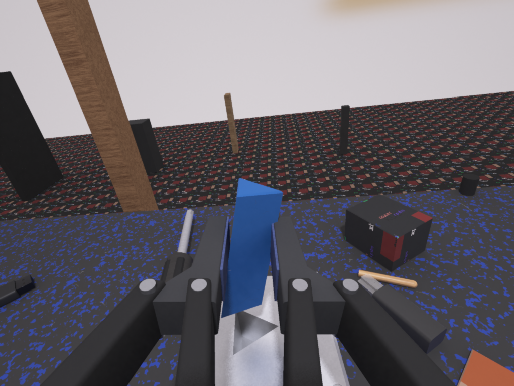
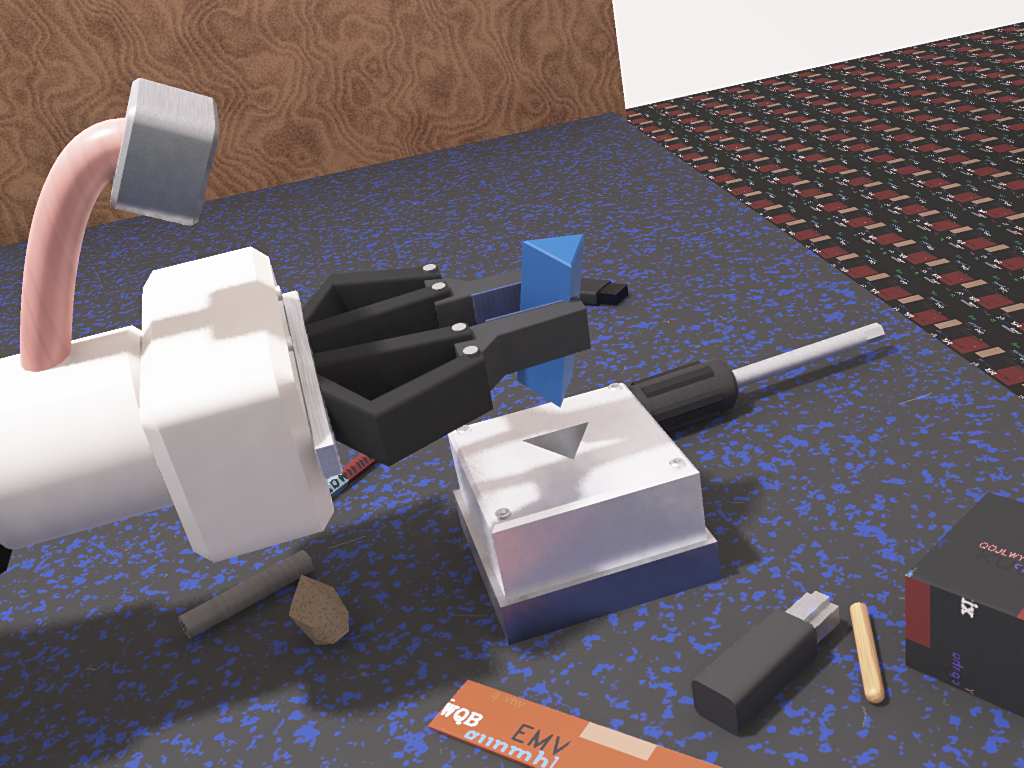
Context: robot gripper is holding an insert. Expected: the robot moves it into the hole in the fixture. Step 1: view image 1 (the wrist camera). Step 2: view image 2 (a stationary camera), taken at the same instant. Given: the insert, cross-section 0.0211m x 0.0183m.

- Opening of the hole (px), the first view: [249, 328]
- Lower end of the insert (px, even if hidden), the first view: [236, 302]
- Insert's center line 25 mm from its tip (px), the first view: [242, 258]
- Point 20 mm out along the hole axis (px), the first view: [244, 301]
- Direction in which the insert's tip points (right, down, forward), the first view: [-0.14, 0.92, 0.35]
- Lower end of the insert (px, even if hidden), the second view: [550, 387]
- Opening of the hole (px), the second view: [561, 440]
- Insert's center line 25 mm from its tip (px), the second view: [553, 330]
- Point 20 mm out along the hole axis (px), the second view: [552, 391]
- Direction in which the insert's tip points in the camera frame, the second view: [-0.03, 0.78, 0.63]
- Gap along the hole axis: 0.0197 m
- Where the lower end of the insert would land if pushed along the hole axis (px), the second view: [558, 435]
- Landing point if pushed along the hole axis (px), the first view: [241, 328]
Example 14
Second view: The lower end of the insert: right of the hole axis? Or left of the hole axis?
Left
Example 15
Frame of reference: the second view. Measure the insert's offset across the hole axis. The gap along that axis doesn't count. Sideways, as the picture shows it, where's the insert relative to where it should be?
Too far left
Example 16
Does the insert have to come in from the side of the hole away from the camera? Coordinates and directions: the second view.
Yes
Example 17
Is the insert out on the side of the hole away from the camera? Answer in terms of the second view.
Yes
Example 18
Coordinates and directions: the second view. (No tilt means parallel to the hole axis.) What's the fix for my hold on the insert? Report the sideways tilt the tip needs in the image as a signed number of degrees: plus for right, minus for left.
11°
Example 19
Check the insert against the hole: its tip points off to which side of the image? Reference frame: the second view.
Left
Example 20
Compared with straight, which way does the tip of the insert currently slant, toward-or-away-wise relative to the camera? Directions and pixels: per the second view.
Away from the camera
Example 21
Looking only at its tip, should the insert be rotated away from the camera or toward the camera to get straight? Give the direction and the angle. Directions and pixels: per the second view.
Toward the camera, 13°
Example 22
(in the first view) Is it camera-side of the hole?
No.
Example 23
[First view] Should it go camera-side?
Yes.
